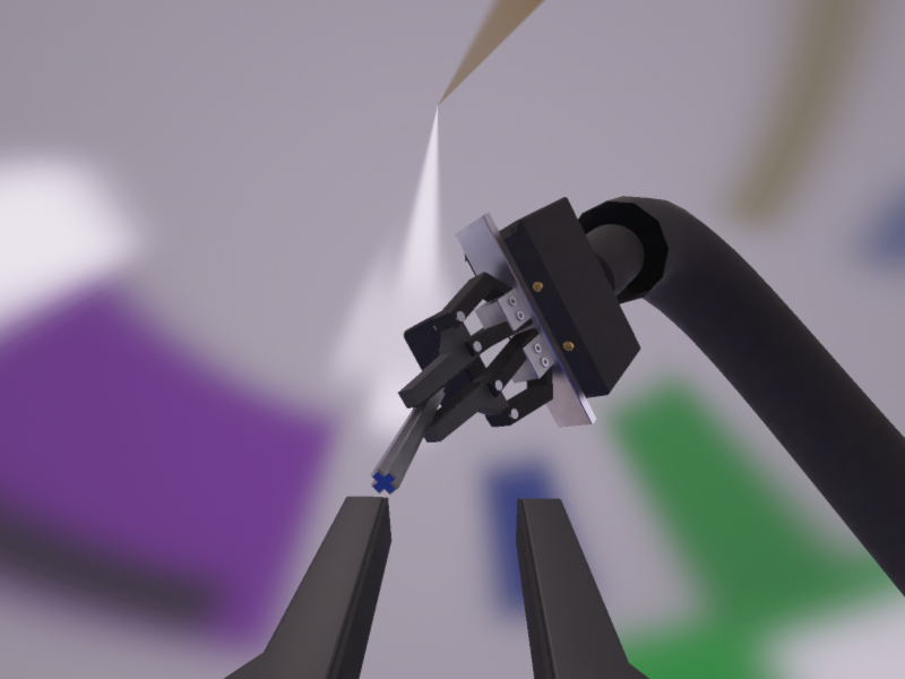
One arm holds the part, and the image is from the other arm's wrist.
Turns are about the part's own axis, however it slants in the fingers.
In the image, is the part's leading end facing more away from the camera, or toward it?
Toward

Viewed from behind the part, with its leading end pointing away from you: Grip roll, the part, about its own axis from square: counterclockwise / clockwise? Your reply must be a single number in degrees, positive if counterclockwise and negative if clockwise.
-15
